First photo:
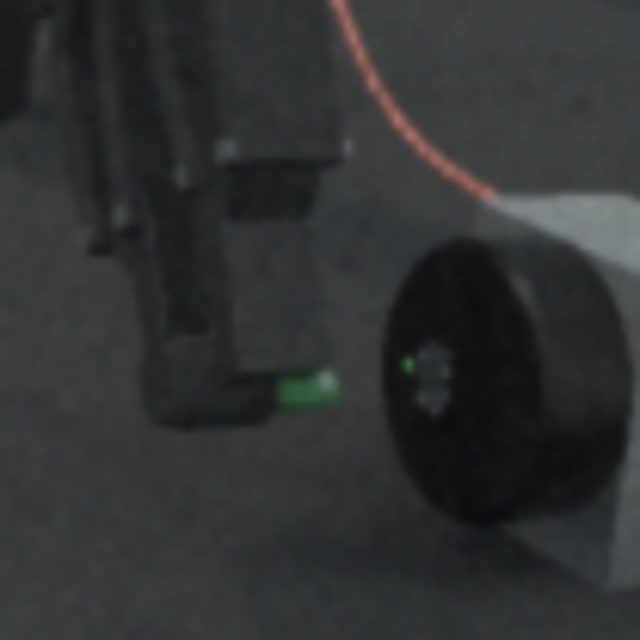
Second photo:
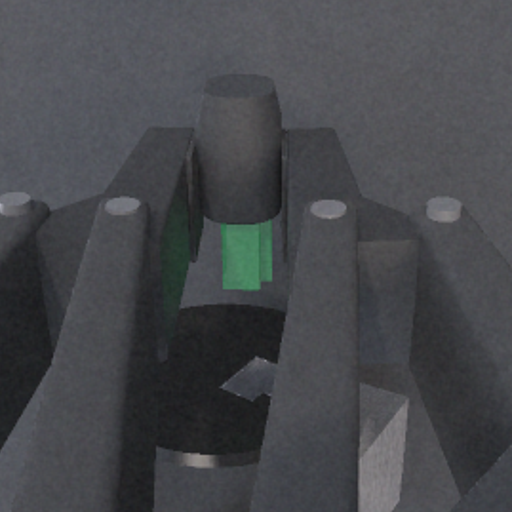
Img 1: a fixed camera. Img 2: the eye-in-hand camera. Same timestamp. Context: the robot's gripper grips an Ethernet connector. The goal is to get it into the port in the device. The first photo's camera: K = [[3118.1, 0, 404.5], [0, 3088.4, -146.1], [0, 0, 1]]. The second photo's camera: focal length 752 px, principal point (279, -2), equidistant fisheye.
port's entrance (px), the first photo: (435, 376)
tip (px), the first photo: (325, 374)
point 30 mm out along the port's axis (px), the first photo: (310, 386)
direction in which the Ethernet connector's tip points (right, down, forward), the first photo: [0.83, 0.04, 0.56]
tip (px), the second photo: (242, 274)
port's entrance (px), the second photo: (254, 378)
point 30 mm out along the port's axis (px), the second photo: (248, 255)
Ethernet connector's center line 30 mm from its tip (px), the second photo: (239, 127)
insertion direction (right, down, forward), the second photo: [0.02, 0.99, 0.16]
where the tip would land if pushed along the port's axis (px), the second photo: (248, 383)
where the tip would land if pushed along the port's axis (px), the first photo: (436, 366)
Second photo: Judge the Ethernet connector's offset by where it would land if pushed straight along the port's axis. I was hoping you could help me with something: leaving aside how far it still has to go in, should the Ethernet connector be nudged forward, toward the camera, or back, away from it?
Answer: back
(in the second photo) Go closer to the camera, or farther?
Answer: Farther.
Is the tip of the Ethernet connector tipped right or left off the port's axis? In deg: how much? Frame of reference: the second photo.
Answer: left, 1.2°
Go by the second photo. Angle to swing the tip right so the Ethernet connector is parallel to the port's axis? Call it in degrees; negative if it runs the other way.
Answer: +1.2
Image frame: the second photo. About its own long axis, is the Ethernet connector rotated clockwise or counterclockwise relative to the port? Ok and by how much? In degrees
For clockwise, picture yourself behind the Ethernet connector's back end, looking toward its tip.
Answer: counterclockwise, 33.0°
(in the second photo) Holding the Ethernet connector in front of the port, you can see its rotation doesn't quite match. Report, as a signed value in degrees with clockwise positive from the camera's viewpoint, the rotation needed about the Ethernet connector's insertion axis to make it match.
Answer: +33.0 degrees
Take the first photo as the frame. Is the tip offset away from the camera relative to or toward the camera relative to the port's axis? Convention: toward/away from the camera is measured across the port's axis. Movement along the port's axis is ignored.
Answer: toward
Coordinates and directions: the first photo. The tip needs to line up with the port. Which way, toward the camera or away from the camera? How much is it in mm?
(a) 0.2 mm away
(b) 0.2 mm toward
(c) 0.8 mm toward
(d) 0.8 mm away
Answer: d
